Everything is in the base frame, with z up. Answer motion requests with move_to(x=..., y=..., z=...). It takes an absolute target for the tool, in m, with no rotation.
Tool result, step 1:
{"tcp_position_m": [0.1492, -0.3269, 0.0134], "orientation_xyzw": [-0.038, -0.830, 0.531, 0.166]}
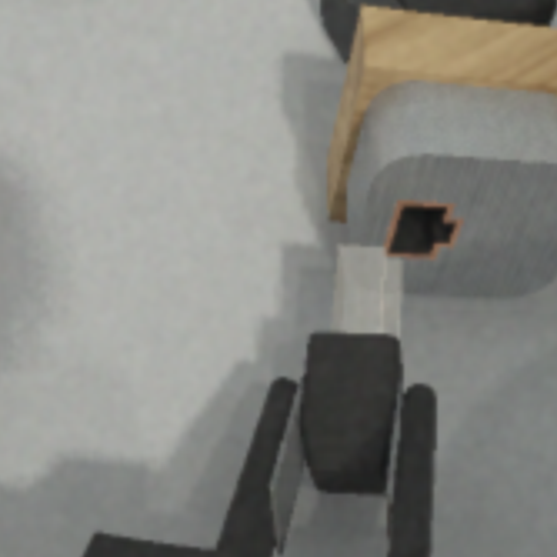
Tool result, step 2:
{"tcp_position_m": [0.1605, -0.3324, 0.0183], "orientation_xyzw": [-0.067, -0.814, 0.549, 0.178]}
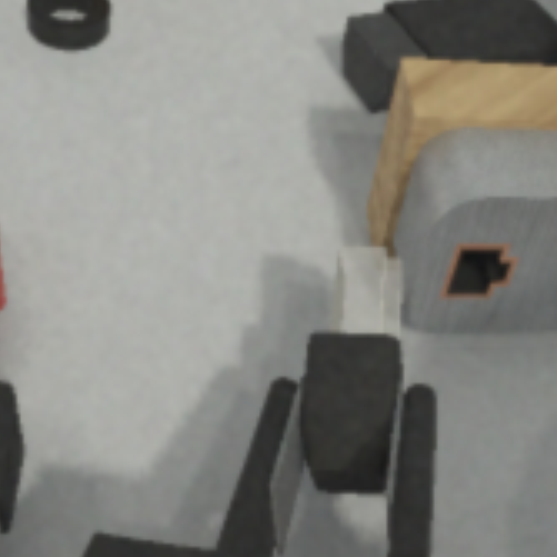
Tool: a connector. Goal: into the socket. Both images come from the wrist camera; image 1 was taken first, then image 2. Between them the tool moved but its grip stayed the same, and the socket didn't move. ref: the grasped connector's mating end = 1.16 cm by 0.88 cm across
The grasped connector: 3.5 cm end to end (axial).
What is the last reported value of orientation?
[-0.067, -0.814, 0.549, 0.178]
